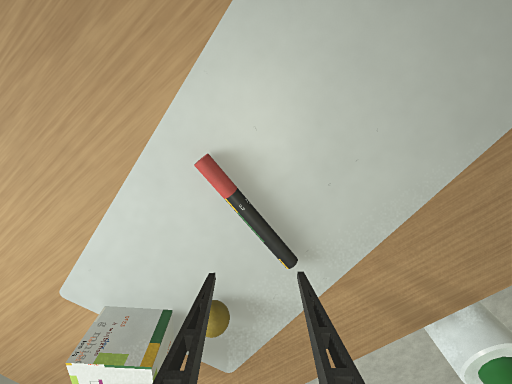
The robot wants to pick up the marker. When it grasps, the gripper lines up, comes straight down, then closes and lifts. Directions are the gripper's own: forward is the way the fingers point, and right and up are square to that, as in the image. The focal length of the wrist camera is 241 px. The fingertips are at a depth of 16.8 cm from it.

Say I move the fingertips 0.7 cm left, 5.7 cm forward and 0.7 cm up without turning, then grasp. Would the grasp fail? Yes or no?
Yes

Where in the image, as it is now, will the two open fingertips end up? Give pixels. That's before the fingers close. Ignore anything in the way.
[216, 225] and [279, 224]

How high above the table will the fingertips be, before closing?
2.3 cm
